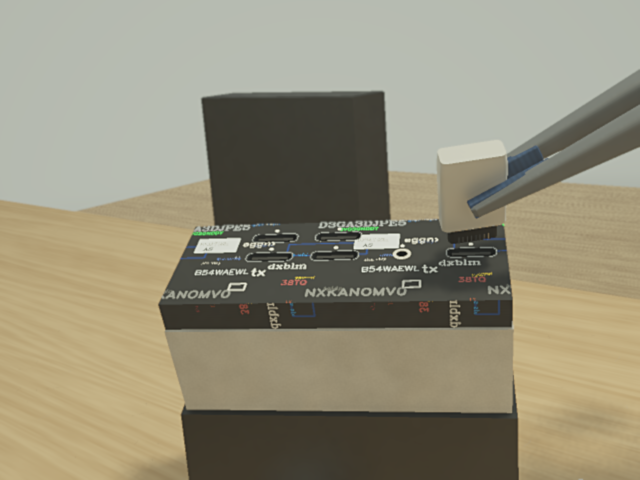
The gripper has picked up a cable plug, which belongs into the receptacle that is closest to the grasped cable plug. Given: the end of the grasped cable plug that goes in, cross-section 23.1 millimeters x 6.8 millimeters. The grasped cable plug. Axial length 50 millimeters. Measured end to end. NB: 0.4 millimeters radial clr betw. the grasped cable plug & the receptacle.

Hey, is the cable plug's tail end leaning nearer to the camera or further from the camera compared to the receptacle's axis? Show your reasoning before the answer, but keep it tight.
If it were straight, the cable plug would be seen about 57° from end-on
It's seen about 47° from end-on
Its tail end leans 57 - 47 = 10° nearer to the camera, so its leading end points further from the camera
=> Nearer
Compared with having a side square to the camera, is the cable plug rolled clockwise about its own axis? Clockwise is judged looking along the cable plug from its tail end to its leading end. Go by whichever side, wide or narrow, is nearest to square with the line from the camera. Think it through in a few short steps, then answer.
Across its leading end, its midline runs from (447, 240) to (496, 233)
Square to the camera, that would run from (447, 236) to (497, 236)
So it's rolled about 12° anticlockwise
=> No
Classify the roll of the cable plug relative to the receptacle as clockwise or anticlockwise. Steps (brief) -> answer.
Across its leading end, its midline runs from (447, 240) to (496, 233)
Matched to the receptacle, that would run from (447, 237) to (497, 236)
So it's rolled about 10° anticlockwise
=> Anticlockwise
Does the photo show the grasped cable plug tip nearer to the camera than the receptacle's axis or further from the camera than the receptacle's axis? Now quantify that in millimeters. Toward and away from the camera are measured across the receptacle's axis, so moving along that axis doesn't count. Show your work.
Leading end at (472, 236), receptacle at (471, 252)
Gap along the axis ≈ 12.2 mm
Pushed straight in, it lands at (472, 258)
Its miss has a component of 5.8 px nearer to the camera
Scale that way ≈ 1.17 px/mm
Offset = 5.8 / 1.17 = 5.0 mm
=> Nearer, 5.0 mm
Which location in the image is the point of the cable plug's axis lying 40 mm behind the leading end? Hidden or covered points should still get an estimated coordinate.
(471, 169)
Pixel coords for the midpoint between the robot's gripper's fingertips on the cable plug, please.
(466, 201)
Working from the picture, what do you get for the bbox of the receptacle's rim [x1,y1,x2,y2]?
[446, 247, 496, 257]
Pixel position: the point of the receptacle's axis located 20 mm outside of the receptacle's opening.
(470, 217)
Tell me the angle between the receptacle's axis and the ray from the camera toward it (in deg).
56 deg
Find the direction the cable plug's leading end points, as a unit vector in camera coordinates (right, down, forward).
[0.13, 0.73, 0.67]
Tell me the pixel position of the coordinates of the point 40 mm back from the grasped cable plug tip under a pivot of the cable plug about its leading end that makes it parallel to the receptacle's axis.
(470, 161)
